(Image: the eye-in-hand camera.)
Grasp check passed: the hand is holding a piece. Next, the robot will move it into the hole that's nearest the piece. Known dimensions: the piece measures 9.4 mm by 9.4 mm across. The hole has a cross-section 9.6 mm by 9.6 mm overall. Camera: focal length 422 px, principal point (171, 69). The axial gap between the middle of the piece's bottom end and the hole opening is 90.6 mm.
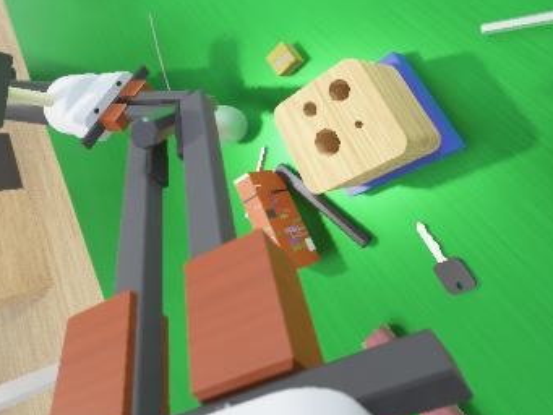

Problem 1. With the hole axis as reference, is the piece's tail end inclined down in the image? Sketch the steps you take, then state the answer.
Tip at (209, 104)
50 mm back along its center line: (178, 117)
If it were straight, that would be at (125, 101)
The difference has a component of 14.4 px down in the image
At about 2.49 px/mm, that's 14.4 / 2.49 = 5.8 mm
Its tail end leans asin(5.8 / 50) = 7° that way, so its tip points up in the image
Answer: Yes
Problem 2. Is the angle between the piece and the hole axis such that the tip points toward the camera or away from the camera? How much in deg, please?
Away, 31°
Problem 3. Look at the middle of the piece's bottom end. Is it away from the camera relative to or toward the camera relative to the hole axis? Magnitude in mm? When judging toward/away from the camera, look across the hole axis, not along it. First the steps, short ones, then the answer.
Tip at (209, 104), hole at (309, 109)
Gap along the axis ≈ 90.6 mm
Pushed straight in, it lands at (311, 107)
Its miss has a component of 1.3 px toward the camera
Scale that way ≈ 1.41 px/mm
Offset = 1.3 / 1.41 = 0.9 mm
Answer: Toward, 0.9 mm
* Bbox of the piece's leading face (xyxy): [201, 95, 217, 112]
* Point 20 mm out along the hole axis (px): (291, 108)
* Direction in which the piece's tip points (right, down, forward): [0.32, -0.03, 0.95]
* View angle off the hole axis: 32°
